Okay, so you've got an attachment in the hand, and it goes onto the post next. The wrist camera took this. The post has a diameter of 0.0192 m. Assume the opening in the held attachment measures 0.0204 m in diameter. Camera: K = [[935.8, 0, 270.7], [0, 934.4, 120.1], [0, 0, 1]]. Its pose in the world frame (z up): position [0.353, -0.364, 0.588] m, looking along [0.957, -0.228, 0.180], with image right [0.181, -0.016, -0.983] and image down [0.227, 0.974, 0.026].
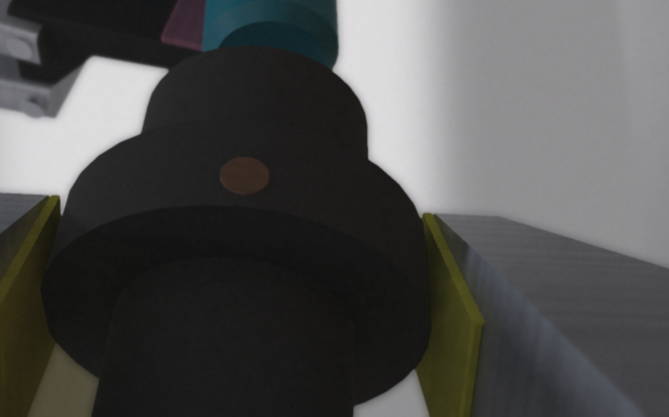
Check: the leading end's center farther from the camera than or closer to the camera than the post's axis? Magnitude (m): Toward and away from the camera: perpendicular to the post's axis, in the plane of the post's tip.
0.0016 m farther
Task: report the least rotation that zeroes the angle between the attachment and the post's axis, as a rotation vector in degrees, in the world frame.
[-2, -1, -4]
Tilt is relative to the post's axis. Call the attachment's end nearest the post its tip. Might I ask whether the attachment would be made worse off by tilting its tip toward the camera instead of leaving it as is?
No
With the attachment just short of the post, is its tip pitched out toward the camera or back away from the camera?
Back away from the camera
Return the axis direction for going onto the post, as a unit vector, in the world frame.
[0.46, -0.89, 0.08]
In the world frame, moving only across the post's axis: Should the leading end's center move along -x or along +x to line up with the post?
-x
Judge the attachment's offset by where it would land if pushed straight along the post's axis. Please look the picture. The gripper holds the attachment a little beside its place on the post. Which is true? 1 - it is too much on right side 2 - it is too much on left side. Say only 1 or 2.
2
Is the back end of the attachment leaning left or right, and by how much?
Left, 3.2°
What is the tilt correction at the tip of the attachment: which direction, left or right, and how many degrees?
Left, 3.2°
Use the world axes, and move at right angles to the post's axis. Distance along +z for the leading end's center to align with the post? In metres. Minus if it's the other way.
-0.0019
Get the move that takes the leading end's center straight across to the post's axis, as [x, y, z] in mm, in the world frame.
[-1.1, -0.7, -1.9]
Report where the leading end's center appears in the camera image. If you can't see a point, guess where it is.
[256, 128]
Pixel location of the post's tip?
[270, 61]
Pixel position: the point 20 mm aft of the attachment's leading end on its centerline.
[242, 250]
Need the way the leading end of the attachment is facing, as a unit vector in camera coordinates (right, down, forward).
[0.07, -0.71, 0.70]
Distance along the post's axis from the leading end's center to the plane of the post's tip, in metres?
0.0108 m
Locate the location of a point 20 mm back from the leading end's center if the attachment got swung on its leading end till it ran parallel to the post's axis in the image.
[252, 257]
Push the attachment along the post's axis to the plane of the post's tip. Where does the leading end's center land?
[258, 69]
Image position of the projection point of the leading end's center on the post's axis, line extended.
[269, 120]
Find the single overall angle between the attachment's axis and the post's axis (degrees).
4.8
